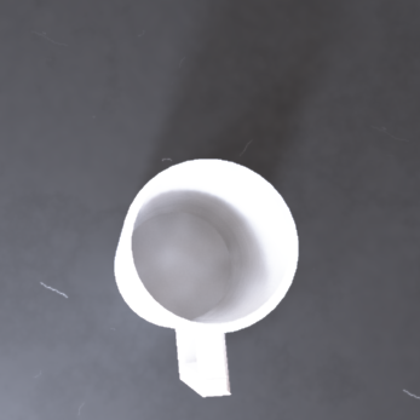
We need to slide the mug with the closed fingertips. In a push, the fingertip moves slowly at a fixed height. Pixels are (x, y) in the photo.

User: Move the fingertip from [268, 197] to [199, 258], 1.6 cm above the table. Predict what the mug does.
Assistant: It slides along with almost no turn.
